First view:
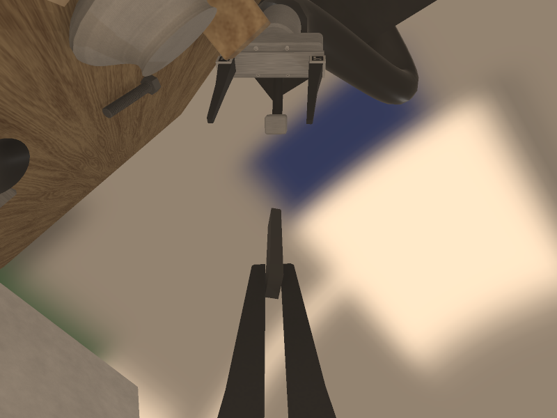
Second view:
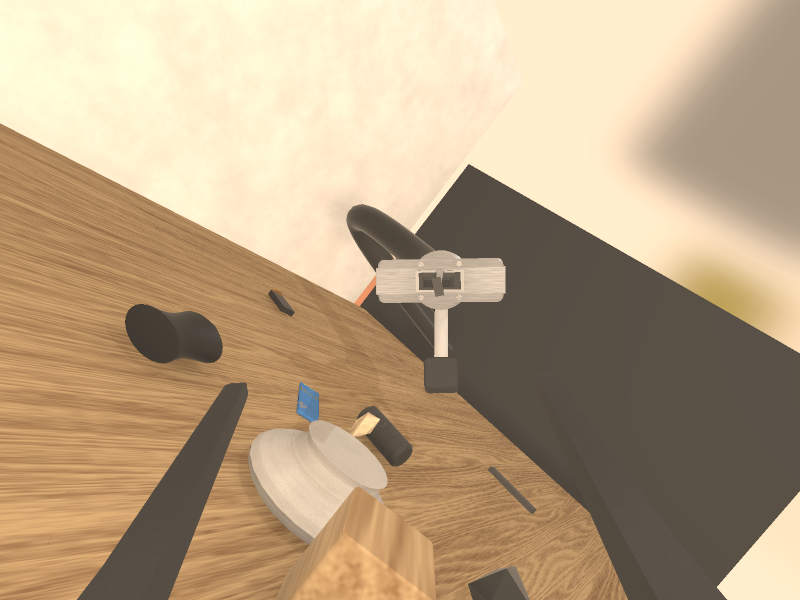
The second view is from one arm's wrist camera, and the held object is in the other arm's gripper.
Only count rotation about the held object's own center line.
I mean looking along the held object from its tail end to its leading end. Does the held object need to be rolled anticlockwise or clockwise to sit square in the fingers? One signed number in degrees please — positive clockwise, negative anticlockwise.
-11
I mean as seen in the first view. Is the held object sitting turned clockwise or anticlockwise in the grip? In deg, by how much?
11° clockwise
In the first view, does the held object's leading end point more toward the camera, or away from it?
away
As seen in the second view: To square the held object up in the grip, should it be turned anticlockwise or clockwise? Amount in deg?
11° clockwise
